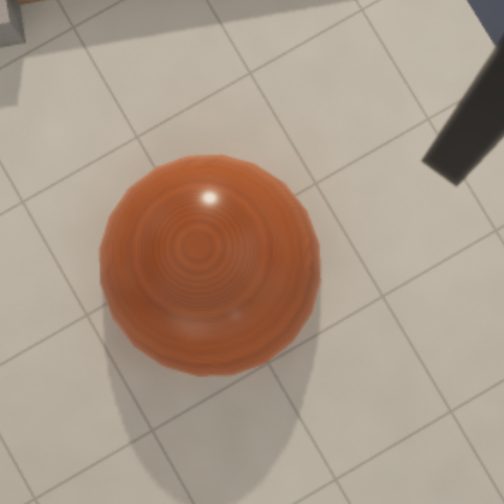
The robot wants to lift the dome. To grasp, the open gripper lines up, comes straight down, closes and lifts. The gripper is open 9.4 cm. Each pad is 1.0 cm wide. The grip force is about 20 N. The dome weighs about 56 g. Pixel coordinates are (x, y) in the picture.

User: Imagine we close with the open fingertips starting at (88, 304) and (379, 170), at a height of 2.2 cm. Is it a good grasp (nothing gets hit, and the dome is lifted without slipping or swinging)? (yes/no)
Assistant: no
